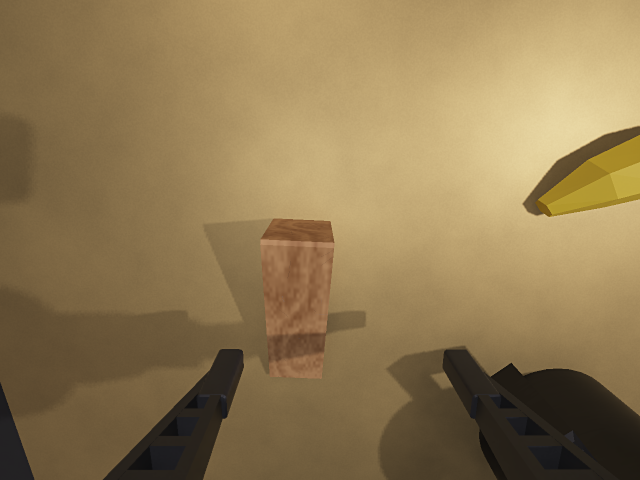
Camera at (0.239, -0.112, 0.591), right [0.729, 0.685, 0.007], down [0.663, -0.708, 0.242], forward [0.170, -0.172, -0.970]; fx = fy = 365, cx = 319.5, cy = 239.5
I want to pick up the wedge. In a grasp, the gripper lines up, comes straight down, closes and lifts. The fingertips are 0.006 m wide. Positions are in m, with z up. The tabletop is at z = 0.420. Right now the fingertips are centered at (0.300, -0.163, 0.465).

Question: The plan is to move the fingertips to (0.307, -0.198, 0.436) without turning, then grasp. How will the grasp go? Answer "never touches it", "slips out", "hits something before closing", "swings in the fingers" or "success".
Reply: never touches it
